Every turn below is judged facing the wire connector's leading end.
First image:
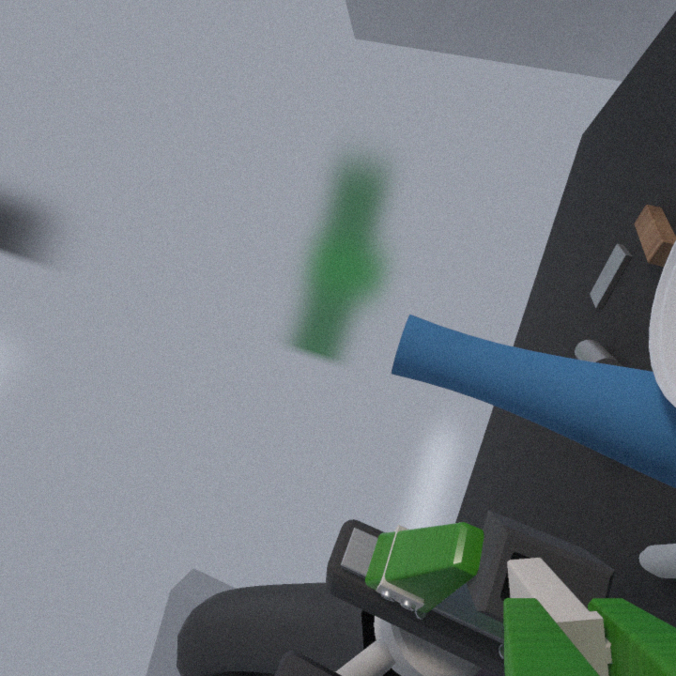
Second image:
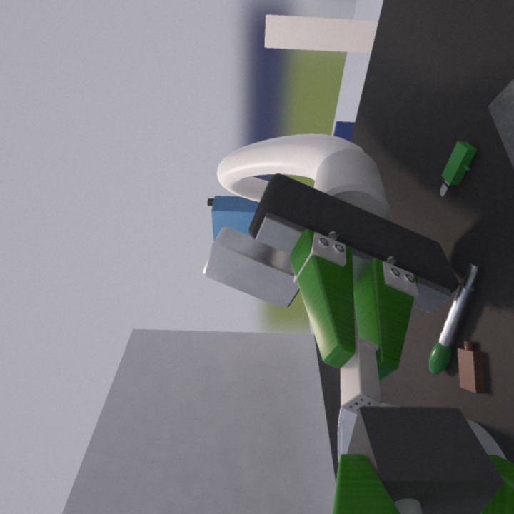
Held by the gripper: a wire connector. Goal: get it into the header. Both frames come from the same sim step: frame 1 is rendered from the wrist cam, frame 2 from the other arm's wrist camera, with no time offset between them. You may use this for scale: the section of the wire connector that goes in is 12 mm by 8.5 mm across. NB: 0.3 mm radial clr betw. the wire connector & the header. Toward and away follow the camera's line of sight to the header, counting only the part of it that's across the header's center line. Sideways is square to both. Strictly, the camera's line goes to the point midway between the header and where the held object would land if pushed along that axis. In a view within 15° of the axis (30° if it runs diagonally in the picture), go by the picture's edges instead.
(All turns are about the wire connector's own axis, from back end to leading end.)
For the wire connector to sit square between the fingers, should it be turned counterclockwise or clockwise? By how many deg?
counterclockwise, 5°
